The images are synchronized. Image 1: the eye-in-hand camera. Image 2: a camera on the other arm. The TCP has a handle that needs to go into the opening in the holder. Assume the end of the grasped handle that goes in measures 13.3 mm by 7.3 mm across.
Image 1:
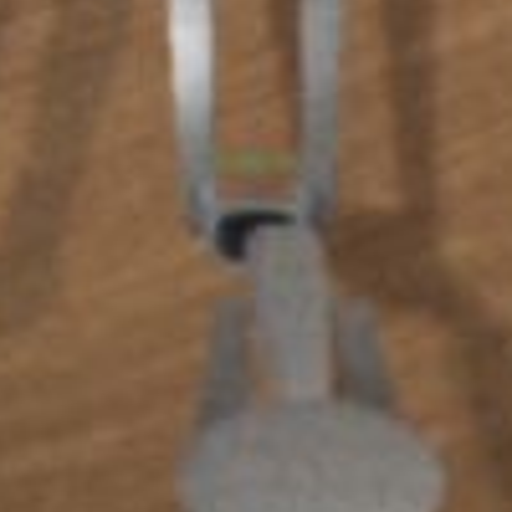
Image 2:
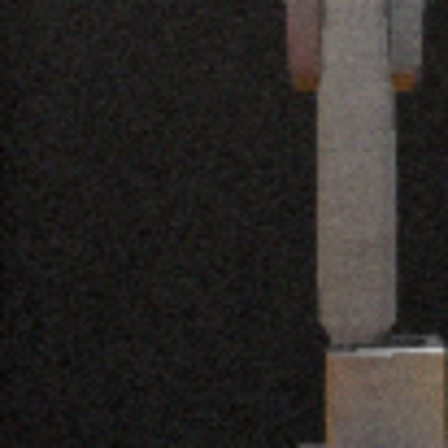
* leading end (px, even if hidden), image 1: (282, 238)
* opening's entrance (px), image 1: (257, 236)
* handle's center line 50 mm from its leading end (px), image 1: (291, 318)
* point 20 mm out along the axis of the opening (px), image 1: (258, 263)
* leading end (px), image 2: (357, 342)
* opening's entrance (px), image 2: (385, 343)
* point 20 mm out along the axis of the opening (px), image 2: (384, 230)
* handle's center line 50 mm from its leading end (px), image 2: (355, 58)
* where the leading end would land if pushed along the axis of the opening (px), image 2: (357, 343)
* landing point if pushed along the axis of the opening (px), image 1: (282, 238)

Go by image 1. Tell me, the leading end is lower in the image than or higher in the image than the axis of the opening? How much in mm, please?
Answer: lower, 1 mm

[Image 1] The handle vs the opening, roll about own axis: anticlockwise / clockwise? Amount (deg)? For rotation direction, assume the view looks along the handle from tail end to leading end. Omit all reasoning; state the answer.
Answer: 0°

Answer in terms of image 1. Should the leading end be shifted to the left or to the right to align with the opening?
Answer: left

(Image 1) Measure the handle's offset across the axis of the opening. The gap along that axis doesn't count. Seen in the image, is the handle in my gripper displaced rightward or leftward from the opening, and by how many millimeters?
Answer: Rightward, 5 mm

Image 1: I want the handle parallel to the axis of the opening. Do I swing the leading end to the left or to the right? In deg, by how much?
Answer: 0°
